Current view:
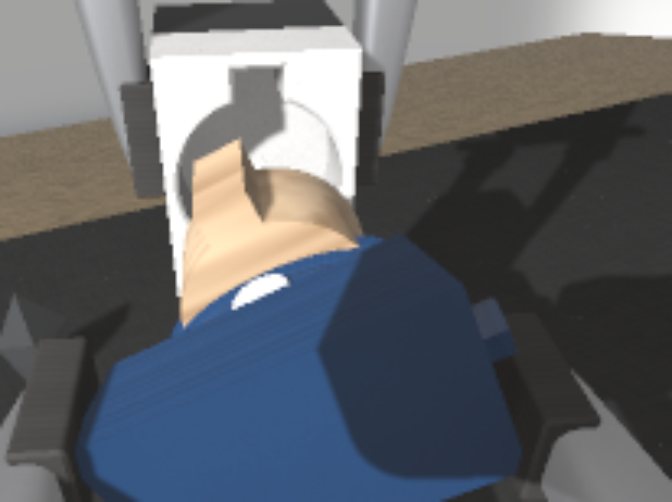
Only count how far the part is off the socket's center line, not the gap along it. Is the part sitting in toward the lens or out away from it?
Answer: out
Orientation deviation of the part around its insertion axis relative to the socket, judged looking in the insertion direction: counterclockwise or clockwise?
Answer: counterclockwise
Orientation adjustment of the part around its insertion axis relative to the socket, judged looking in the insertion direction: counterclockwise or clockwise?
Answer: clockwise
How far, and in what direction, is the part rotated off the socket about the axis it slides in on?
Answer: 25 degrees counterclockwise
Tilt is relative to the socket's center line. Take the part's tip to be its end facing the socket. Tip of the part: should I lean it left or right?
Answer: Left.
